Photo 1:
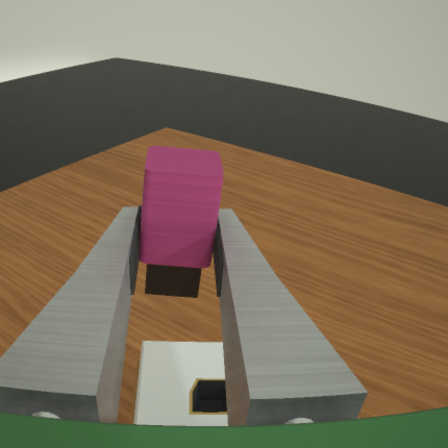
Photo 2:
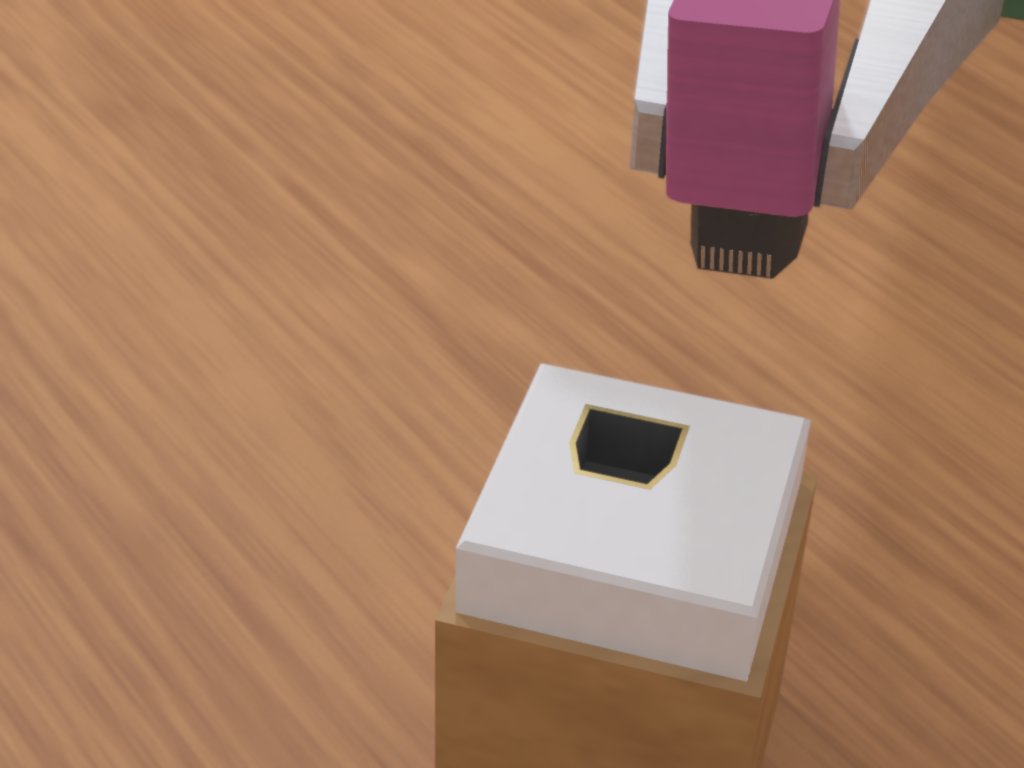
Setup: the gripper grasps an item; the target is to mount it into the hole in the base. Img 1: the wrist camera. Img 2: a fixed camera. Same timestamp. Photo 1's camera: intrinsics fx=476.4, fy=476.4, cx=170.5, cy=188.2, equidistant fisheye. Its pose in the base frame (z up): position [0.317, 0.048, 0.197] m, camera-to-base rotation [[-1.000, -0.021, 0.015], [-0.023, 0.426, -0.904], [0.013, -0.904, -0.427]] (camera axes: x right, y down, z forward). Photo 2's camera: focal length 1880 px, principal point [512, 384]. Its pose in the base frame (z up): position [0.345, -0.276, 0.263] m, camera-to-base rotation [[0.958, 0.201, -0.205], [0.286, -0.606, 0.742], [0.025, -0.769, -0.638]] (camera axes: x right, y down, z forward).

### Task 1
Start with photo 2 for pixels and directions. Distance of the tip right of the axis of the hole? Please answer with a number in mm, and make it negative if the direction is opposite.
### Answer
14.3
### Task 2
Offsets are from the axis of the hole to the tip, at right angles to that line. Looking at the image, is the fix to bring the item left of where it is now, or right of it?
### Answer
The fix is to bring it left.
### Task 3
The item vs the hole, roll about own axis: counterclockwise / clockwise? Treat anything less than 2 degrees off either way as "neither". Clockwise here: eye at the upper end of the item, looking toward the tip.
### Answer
neither
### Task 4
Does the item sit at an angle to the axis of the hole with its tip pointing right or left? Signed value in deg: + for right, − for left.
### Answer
4
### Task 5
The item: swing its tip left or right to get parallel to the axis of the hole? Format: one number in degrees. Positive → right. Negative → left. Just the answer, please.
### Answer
-4
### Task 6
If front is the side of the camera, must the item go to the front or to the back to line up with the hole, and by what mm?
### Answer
To the back, 7.3 mm.
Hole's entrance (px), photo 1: [214, 396]
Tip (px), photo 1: [171, 281]
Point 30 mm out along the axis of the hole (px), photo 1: [221, 332]
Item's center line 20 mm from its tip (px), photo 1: [177, 222]
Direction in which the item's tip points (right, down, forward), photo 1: [-0.08, 0.90, 0.42]
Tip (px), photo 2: [745, 246]
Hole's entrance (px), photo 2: [624, 447]
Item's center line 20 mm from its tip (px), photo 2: [750, 119]
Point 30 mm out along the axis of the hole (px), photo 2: [637, 293]
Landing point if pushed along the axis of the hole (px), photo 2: [714, 489]
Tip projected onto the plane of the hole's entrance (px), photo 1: [169, 384]
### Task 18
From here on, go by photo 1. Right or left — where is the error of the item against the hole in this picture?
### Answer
Left
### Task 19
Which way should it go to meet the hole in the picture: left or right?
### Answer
Right
